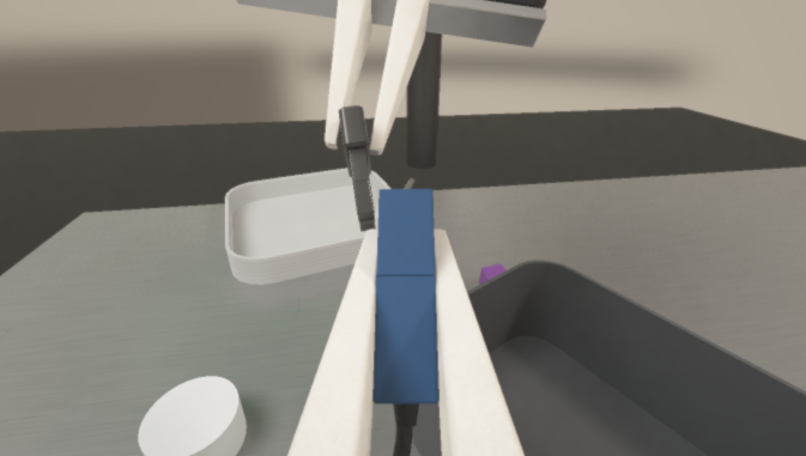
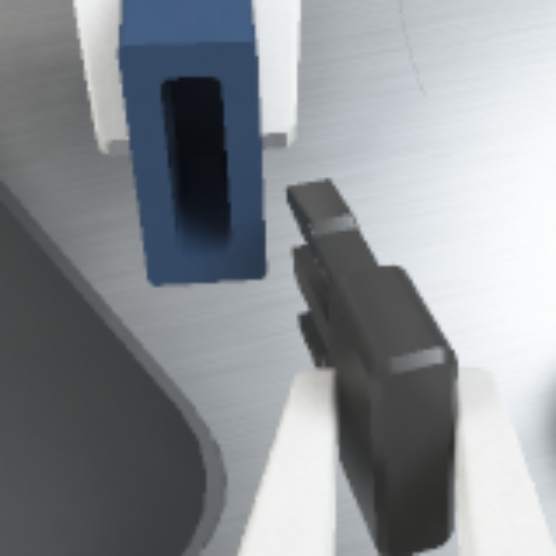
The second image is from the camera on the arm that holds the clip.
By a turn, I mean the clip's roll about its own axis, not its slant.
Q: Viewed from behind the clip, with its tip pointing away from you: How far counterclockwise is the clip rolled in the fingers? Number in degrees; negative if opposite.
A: 0.7
